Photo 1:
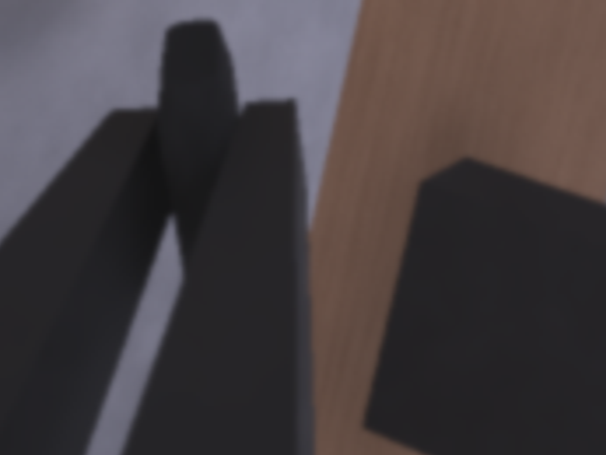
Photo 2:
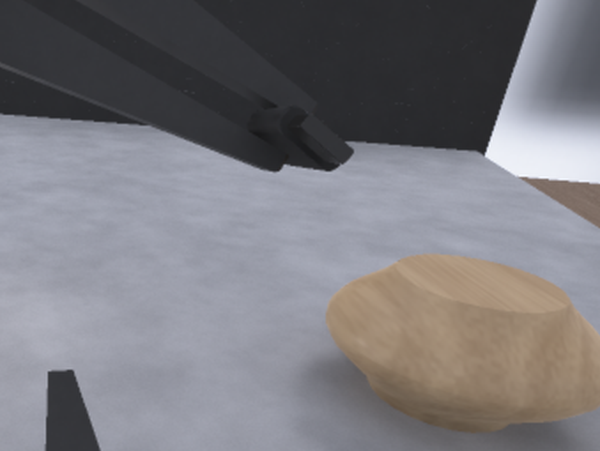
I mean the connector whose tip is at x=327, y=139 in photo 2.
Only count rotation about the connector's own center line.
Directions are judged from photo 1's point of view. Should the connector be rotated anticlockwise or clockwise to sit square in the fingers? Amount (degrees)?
Clockwise, 10 deg
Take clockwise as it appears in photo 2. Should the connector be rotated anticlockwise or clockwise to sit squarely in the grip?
Anticlockwise
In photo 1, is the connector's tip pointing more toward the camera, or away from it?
Away
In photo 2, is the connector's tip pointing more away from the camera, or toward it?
Toward
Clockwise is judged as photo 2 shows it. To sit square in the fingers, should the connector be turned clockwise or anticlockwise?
Anticlockwise
